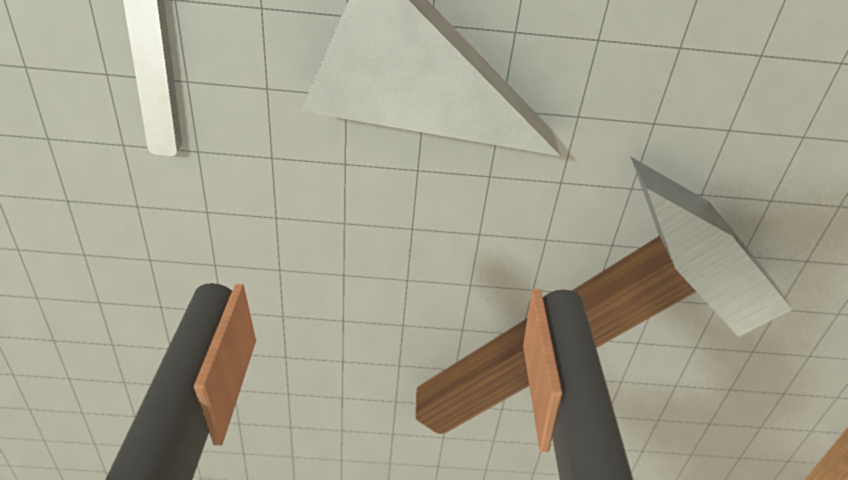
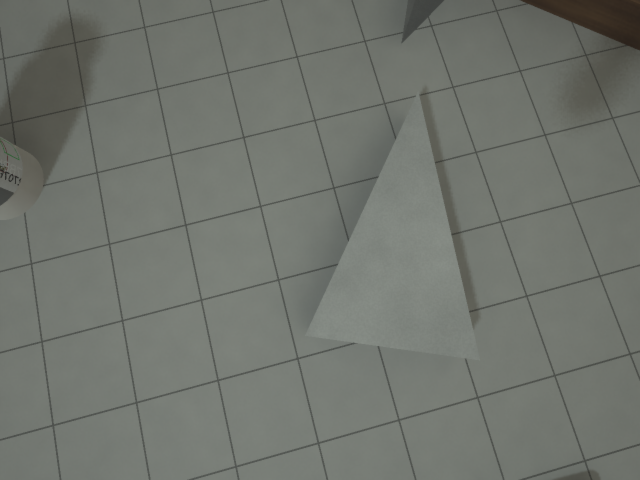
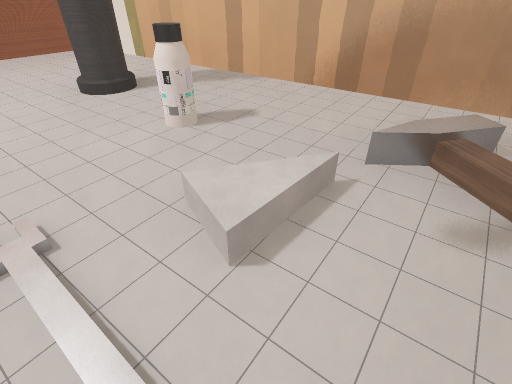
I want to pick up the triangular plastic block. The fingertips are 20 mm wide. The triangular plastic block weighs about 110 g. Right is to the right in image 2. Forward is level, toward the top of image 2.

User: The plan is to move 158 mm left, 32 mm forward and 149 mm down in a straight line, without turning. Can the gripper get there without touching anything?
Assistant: Yes.
